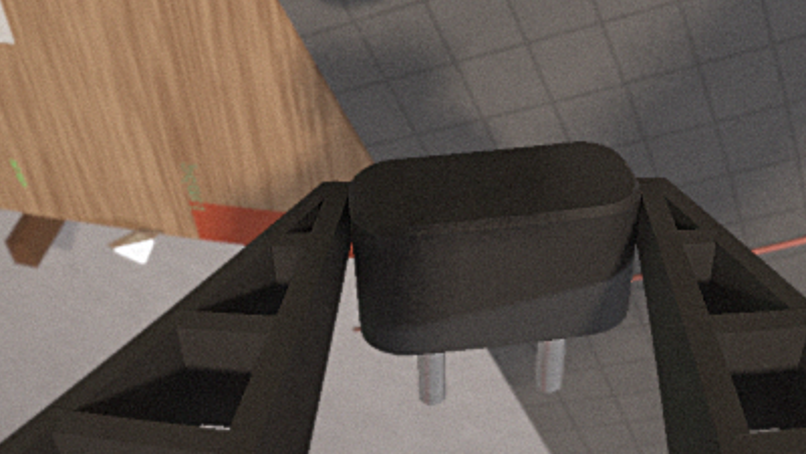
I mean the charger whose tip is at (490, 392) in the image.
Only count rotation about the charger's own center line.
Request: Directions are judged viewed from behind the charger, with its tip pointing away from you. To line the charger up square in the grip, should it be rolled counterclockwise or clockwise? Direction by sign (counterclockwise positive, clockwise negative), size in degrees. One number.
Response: -10
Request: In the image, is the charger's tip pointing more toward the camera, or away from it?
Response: away
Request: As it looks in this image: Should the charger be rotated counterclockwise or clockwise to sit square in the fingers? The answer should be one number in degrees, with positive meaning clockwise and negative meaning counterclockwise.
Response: 10
